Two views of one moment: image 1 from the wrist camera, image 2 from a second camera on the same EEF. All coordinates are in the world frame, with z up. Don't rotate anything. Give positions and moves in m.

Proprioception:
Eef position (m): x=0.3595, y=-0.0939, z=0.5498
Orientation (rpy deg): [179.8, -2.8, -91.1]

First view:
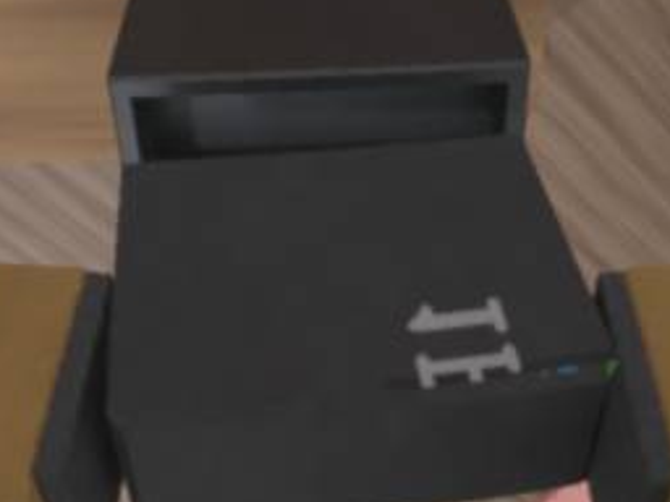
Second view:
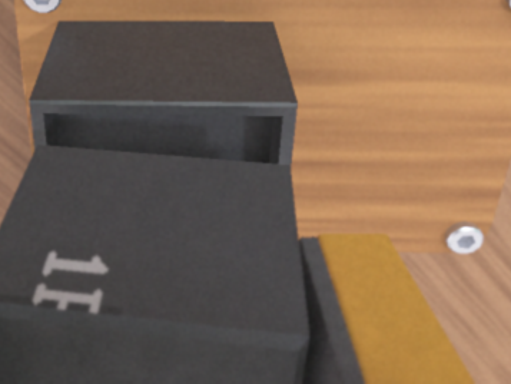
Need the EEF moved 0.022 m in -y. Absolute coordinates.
x=0.3595, y=-0.1159, z=0.5498
